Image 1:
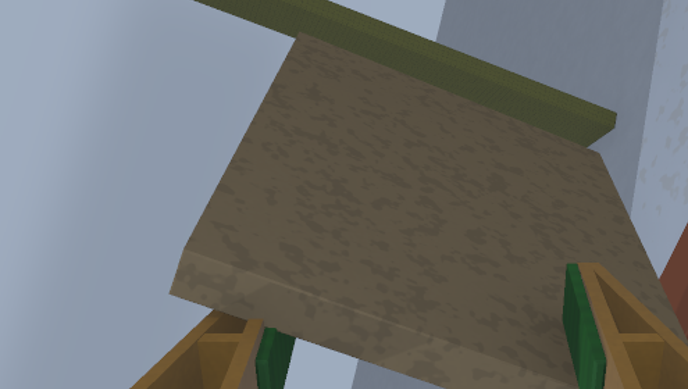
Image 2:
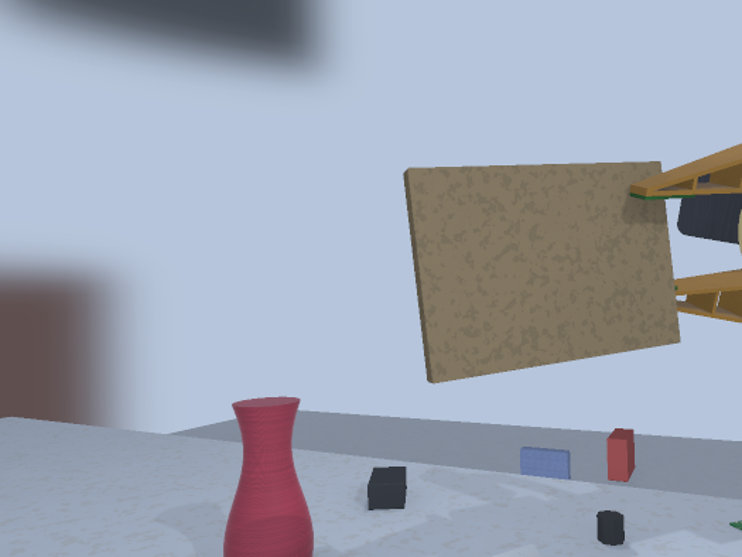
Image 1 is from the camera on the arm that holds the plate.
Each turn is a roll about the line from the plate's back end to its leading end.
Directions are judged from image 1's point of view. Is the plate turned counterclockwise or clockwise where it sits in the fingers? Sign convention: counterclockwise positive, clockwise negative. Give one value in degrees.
-22.6
